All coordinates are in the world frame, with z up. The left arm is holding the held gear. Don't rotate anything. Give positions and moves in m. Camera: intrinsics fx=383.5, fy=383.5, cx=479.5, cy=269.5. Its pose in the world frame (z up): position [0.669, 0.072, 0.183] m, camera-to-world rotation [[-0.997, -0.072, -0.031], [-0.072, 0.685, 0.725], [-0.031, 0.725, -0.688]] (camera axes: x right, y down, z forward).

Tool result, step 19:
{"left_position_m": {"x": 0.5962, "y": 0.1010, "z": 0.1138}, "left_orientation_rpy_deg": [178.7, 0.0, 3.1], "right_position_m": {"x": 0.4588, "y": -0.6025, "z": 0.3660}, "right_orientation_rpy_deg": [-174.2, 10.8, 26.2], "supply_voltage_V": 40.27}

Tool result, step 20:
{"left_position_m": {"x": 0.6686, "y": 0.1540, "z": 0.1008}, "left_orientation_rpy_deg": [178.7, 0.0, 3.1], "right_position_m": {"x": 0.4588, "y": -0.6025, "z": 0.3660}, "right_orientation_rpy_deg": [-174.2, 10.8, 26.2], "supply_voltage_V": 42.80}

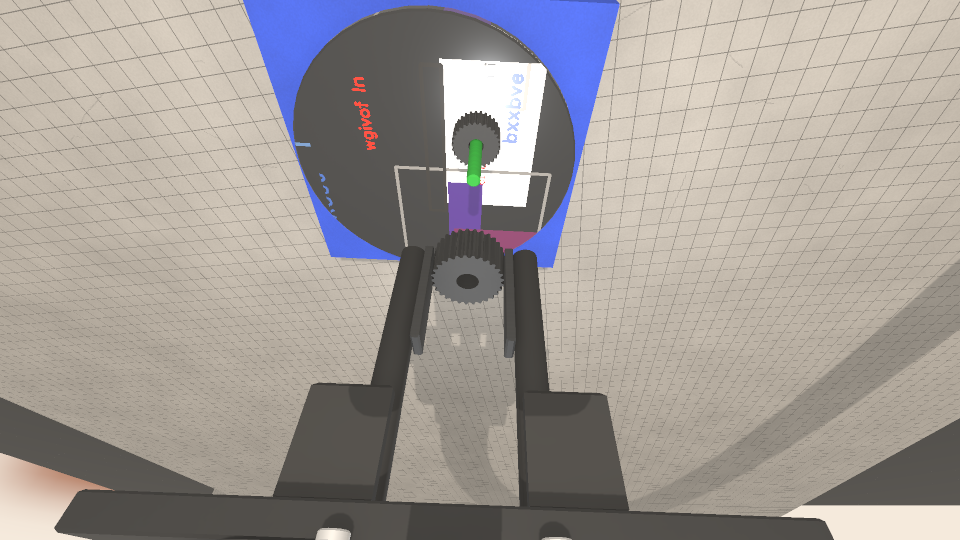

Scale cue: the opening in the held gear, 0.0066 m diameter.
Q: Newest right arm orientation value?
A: [-174.2, 10.8, 26.2]
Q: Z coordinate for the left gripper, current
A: 0.1008
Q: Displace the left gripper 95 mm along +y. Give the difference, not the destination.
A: {"x": 0.0000, "y": 0.0950, "z": 0.0000}
